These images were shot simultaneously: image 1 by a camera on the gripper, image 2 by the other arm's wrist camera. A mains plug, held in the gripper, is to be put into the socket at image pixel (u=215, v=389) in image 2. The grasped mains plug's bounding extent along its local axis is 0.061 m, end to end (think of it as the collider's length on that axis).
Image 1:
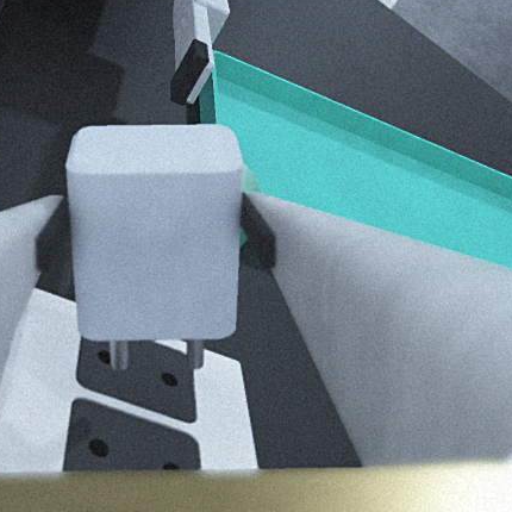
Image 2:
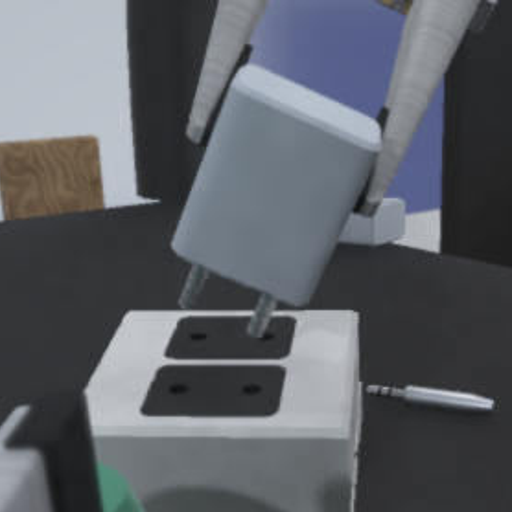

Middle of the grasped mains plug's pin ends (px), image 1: (157, 365)
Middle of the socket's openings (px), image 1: (138, 368)
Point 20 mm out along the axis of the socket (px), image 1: (168, 314)
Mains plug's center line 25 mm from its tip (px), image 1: (156, 282)
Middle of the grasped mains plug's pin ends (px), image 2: (220, 320)
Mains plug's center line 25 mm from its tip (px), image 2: (254, 237)
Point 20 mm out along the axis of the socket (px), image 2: (208, 318)
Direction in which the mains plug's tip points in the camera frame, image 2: [-0.39, 0.76, 0.51]
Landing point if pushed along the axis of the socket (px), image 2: (224, 366)
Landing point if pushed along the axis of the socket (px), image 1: (135, 402)

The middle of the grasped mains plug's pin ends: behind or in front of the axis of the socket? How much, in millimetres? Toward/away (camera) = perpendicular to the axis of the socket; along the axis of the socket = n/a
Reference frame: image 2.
12.7 mm behind

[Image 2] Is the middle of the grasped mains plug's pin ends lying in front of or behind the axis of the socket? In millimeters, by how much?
12.7 mm behind

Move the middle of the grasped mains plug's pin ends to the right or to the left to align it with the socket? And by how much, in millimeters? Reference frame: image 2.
2.9 mm left

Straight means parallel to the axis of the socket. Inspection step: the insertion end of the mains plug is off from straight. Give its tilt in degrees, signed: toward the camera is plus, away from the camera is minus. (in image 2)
-5°

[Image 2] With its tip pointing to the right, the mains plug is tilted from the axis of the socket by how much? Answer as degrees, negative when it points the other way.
-25

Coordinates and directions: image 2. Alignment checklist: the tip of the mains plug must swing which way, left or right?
right
